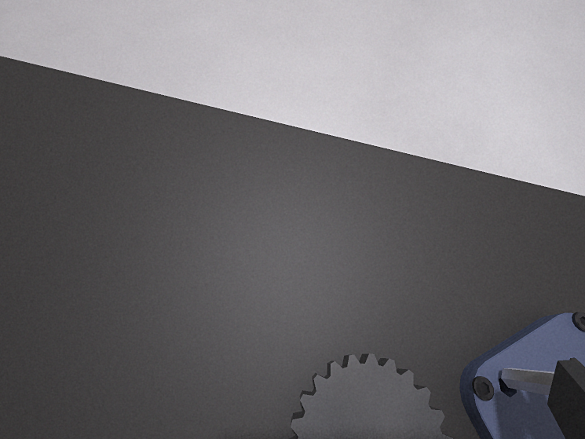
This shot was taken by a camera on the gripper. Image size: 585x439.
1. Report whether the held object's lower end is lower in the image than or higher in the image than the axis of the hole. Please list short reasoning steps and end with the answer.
Tip at (509, 377), hole at (507, 385)
Gap along the axis ≈ 3.0 mm
Pushed straight in, it lands at (504, 377)
Its miss has a component of 8.8 px toward the top of the picture
Scale that way ≈ 3.51 px/mm
Offset = 8.8 / 3.51 = 2.5 mm
Final answer: Higher
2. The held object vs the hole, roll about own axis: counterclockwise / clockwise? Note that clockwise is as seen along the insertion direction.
Clockwise
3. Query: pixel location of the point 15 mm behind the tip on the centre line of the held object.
(535, 381)
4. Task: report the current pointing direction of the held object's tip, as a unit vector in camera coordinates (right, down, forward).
[-0.02, 0.54, 0.84]
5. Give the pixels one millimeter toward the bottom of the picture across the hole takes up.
3.6
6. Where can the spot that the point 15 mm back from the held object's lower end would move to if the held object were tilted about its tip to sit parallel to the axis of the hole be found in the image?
(536, 380)
